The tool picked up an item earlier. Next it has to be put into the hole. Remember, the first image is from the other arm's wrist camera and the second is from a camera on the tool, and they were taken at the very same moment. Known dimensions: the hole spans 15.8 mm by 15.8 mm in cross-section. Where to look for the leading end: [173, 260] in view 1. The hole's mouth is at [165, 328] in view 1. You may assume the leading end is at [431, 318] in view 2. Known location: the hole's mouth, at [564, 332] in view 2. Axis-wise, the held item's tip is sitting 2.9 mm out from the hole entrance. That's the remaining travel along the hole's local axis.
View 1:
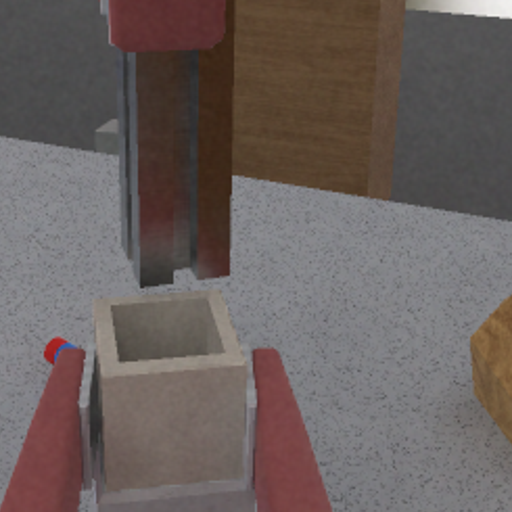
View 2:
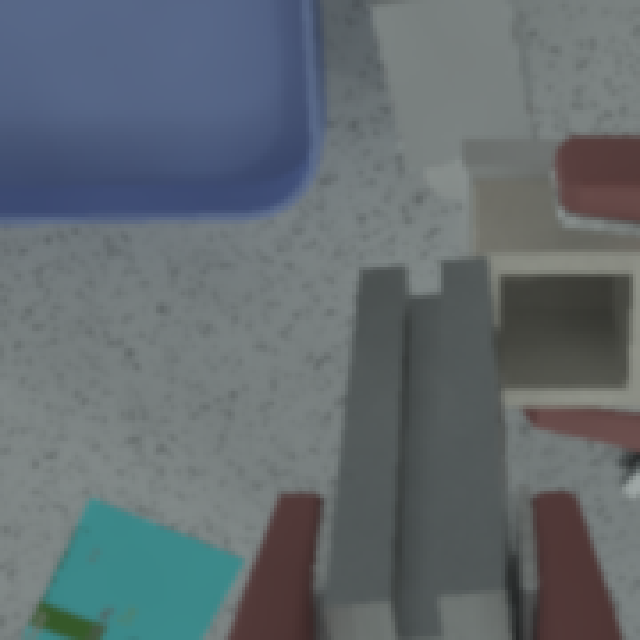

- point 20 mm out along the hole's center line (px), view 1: [164, 211]
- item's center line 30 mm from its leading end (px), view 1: [173, 91]
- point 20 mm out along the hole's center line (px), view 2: [576, 424]
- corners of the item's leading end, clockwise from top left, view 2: [359, 268], [488, 255], [501, 367], [376, 380]
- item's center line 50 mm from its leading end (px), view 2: [426, 594]
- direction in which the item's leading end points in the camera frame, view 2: [-0.01, -0.39, 0.92]
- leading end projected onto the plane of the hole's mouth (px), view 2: [431, 306]
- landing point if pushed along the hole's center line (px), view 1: [174, 275]

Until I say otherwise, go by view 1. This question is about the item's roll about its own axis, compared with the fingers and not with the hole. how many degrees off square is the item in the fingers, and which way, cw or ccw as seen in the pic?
6.6° ccw

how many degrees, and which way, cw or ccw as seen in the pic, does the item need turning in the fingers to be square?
6.6° cw

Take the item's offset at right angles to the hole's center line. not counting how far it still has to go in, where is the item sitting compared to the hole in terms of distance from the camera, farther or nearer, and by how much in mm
farther, 16.2 mm

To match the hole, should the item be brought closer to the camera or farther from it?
Closer

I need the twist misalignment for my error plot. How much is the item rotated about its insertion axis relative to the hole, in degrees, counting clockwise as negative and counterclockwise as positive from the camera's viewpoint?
6.6°

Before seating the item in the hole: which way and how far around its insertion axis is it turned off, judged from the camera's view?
counterclockwise 6.6°

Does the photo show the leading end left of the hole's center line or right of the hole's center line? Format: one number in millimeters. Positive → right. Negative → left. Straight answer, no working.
+1.4

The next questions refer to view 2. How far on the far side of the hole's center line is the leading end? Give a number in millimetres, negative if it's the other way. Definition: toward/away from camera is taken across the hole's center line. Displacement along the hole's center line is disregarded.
-4.5
